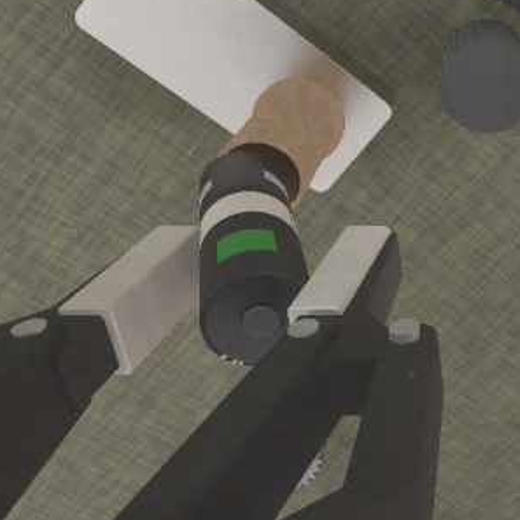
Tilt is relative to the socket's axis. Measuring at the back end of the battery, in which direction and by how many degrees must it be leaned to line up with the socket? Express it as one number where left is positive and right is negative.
+17°

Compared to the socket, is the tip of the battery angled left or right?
Left.

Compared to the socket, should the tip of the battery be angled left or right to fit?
Right.

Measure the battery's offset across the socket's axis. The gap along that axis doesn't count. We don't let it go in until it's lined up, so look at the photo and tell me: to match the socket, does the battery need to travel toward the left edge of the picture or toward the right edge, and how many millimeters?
Toward the right edge, 3 mm

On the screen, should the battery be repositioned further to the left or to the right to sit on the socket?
It should be repositioned further to the right.
